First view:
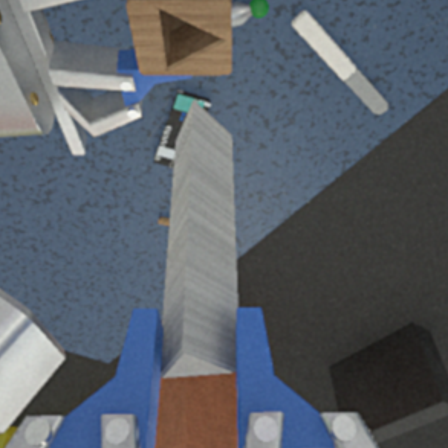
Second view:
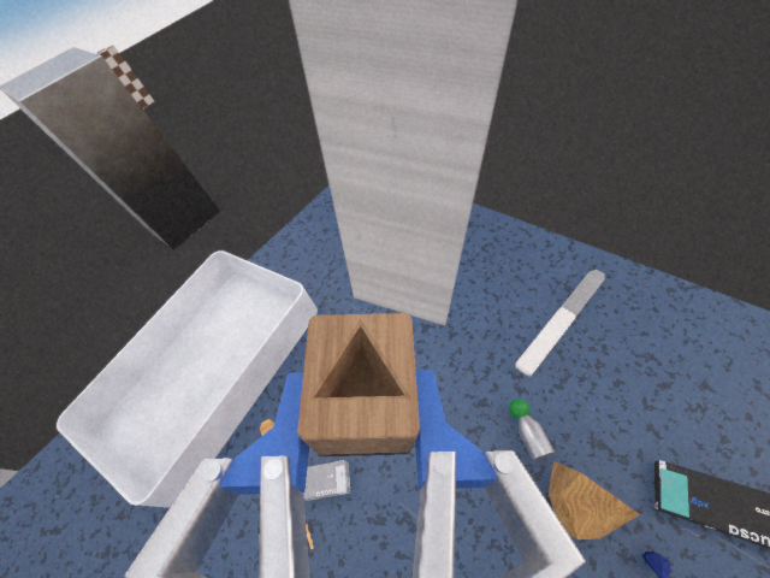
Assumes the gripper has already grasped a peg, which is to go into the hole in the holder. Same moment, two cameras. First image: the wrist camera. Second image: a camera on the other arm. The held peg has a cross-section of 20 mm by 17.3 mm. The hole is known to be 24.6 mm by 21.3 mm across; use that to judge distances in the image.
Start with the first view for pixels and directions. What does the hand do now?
Tilt the peg's rear end 2° away from the camera, pivoting on its tip. Roll it 22° counterclockwise, as seen from its rear end. Move the peg 8 mm left and 11 mm toward the camera. Then slide it straight in.
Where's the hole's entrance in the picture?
(182, 41)
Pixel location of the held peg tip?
(200, 124)
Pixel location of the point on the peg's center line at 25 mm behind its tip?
(198, 179)
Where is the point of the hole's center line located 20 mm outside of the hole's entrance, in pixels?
(179, 76)
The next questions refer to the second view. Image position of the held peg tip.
(407, 291)
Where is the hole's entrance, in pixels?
(359, 370)
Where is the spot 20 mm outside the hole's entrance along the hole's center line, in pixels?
(354, 340)
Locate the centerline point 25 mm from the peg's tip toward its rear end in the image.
(408, 206)
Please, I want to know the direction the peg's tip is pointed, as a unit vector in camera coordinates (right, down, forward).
[0.04, 0.54, 0.84]
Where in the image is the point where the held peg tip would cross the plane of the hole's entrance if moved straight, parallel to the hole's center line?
(401, 346)
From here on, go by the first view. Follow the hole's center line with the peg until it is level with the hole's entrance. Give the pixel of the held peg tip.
(202, 68)
